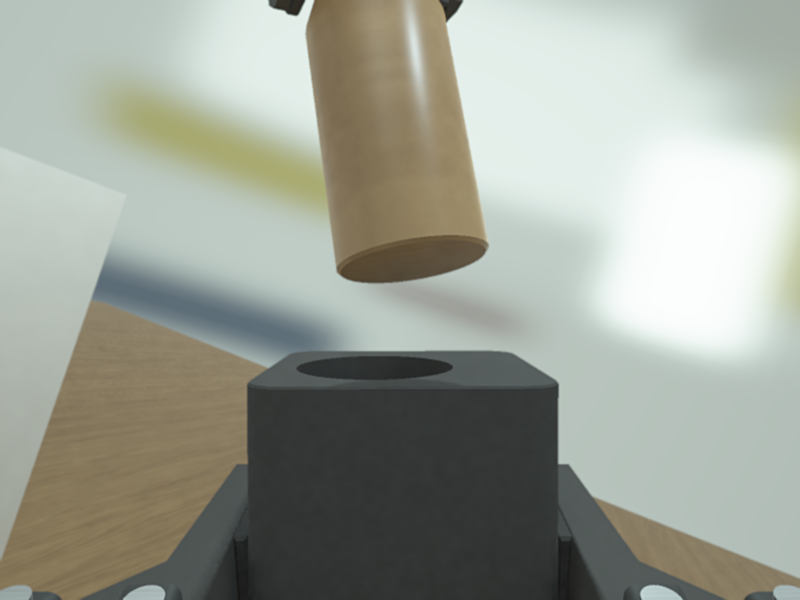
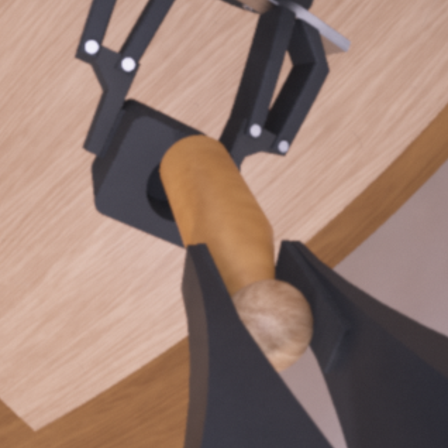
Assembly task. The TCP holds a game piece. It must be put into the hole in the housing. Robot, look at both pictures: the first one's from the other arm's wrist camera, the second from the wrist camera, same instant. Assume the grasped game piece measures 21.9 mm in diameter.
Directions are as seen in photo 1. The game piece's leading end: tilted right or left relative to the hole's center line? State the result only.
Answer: Right
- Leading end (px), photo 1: (413, 264)
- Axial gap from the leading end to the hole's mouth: 16.3 mm

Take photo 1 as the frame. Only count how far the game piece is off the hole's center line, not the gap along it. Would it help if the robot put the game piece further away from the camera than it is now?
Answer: Yes
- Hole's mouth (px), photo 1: (375, 366)
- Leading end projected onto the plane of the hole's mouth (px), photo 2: (182, 152)

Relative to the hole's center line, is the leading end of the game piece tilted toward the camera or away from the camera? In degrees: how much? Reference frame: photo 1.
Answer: Toward, 13°
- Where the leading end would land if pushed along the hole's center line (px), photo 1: (413, 378)
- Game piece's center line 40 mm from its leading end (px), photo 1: (373, 19)
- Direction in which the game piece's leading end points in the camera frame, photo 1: [0.15, 0.97, -0.20]
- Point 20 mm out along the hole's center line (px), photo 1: (374, 243)
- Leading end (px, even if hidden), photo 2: (194, 166)
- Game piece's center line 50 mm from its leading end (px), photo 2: (248, 284)
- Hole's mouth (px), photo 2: (181, 188)
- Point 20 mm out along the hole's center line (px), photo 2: (195, 209)

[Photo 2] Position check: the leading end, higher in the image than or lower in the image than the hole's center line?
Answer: Higher

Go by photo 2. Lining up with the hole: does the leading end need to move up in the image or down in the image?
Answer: Down

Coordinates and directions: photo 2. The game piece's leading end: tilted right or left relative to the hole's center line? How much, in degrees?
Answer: Left, 2°

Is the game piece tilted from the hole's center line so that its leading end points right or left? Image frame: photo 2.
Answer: Left
